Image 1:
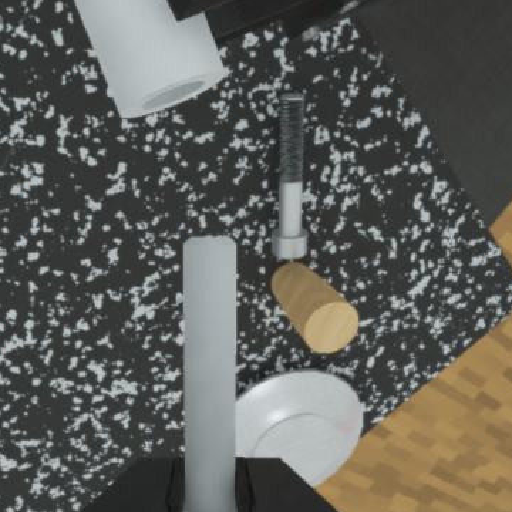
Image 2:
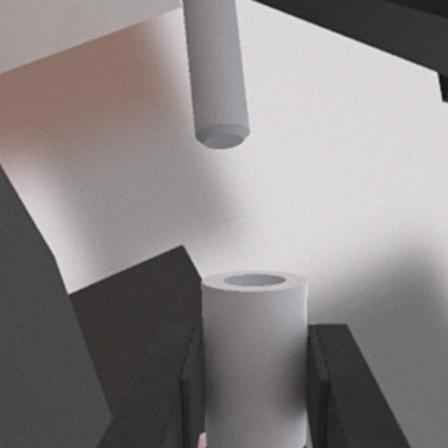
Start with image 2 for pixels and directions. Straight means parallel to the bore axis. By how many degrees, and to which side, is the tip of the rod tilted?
5.2° to the right
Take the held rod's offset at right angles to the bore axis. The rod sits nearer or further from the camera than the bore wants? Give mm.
Further, 1.0 mm.
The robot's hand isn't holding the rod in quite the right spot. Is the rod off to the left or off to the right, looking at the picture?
It's off to the left.
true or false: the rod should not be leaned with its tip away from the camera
false
